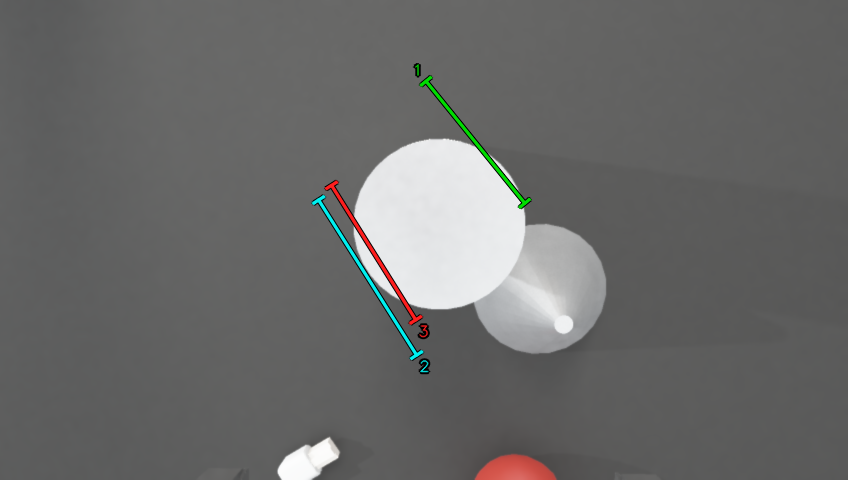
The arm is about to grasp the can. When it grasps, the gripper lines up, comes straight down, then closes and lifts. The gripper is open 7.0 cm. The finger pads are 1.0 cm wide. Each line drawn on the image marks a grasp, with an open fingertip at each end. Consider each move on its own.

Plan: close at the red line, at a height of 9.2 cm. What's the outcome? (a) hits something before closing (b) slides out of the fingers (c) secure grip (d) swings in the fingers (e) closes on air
b

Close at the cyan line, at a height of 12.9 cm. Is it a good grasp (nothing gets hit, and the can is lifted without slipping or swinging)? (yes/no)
no
